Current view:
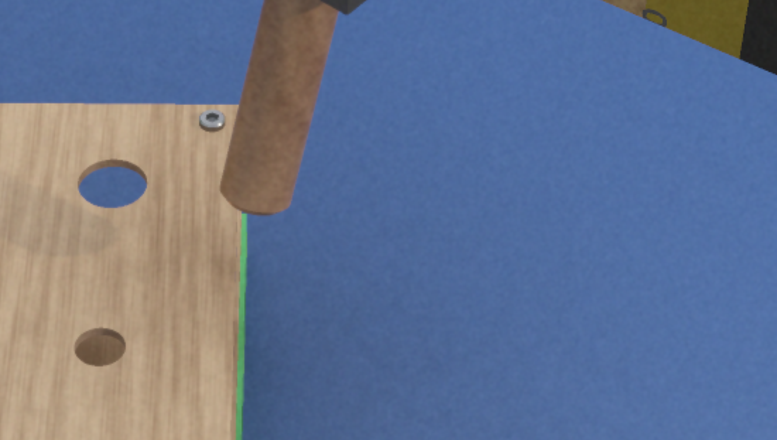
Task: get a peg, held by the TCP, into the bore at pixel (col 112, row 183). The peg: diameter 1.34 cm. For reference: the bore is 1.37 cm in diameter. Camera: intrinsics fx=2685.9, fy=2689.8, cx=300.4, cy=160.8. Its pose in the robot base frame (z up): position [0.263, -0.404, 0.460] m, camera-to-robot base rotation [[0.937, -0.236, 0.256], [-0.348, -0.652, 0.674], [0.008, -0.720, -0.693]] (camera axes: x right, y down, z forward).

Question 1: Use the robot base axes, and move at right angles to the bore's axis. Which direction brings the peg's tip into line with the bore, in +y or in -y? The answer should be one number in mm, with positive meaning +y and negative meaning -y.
35
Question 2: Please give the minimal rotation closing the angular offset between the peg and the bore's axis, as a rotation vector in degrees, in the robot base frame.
[11, -17, 0]
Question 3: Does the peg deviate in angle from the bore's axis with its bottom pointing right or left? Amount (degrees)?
left, 13°
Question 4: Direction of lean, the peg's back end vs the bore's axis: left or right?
right
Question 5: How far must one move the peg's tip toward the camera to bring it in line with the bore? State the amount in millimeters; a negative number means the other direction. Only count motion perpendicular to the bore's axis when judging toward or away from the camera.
-28
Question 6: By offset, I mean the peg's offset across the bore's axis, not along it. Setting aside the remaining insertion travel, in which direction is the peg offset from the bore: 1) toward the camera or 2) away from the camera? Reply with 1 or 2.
1
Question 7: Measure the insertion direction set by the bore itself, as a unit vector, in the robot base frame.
[0.00, 0.00, -1.00]
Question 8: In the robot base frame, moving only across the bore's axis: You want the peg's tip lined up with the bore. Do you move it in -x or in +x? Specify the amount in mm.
-x, 17 mm
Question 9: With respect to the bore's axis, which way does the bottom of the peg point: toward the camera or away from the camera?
toward
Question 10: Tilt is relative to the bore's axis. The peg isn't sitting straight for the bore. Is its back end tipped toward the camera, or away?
Away
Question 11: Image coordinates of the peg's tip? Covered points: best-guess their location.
[253, 201]
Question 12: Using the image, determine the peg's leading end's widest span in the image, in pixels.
56 px
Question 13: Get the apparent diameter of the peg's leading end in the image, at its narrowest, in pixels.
26 px
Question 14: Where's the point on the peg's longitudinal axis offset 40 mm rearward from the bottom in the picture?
[301, 5]
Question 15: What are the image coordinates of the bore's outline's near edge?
[112, 208]
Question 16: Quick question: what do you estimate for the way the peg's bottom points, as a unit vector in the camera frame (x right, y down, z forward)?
[-0.22, 0.87, 0.44]
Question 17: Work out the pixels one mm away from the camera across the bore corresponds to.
3.6
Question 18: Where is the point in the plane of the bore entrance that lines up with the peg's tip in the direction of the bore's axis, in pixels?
[254, 282]
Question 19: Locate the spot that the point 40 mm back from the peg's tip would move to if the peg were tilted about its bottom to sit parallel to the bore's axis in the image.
[252, 37]
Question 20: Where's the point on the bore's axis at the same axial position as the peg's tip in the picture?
[107, 102]
